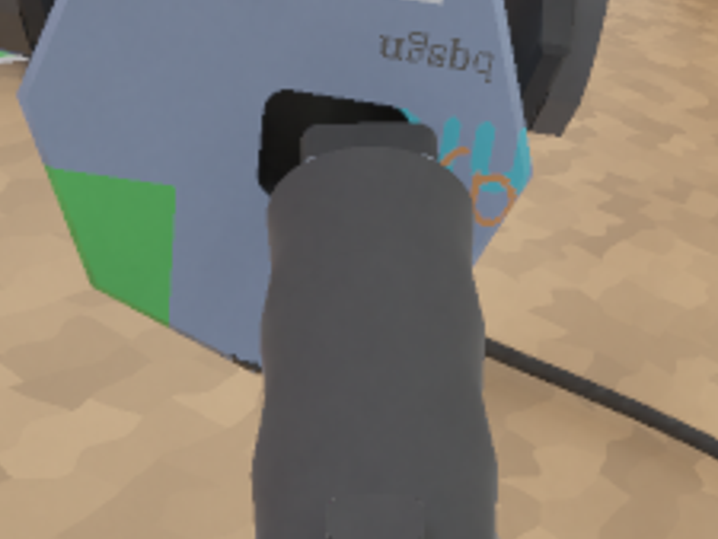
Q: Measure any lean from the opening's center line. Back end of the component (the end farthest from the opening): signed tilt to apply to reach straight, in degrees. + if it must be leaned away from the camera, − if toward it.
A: -15°
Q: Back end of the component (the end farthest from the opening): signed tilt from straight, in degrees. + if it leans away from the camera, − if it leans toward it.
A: 15°
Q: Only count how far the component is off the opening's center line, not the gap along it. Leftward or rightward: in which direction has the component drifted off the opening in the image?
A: Rightward
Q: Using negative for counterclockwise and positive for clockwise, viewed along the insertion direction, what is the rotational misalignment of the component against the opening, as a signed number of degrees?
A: -9°
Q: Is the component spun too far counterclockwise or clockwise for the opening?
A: Counterclockwise
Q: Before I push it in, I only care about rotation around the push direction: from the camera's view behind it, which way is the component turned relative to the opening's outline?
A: Counterclockwise
